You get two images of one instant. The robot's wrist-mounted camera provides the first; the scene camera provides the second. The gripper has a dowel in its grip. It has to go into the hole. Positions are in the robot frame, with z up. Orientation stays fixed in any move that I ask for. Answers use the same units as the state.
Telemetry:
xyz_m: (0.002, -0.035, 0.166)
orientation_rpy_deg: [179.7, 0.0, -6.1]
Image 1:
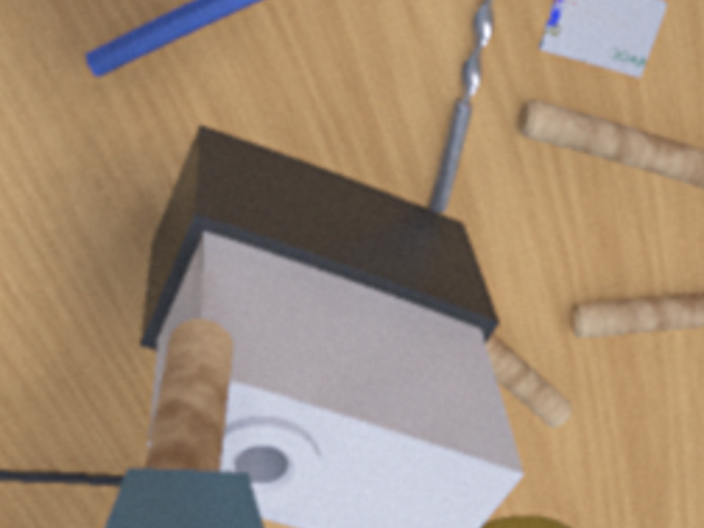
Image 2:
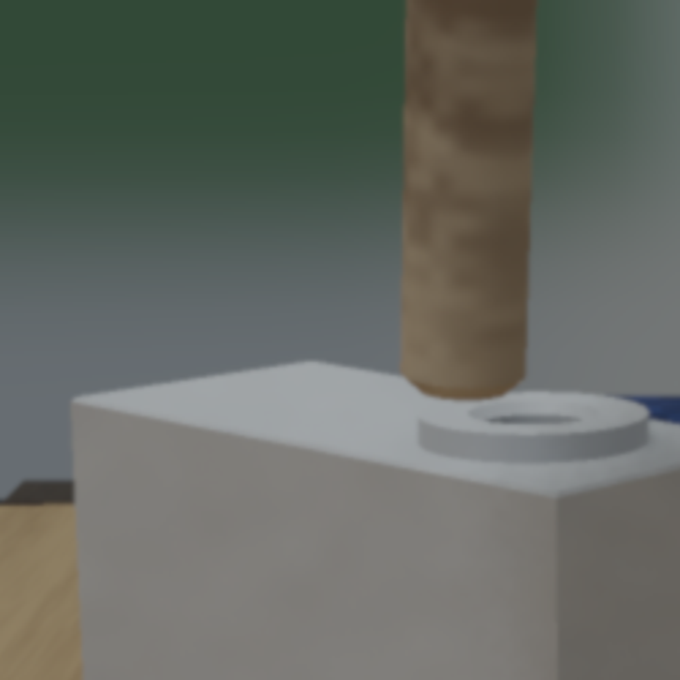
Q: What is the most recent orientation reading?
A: [179.7, 0.0, -6.1]

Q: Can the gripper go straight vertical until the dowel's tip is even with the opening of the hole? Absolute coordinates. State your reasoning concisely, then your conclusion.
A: Now at (0.002, -0.035, 0.166)
Move by (0.000, 0.000, -0.010)
x: 0.002 + 0.000 = 0.002
y: -0.035 + 0.000 = -0.035
z: 0.166 - 0.010 = 0.156
Final answer: (0.002, -0.035, 0.156)

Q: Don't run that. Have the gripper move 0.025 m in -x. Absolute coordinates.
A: (-0.023, -0.035, 0.166)
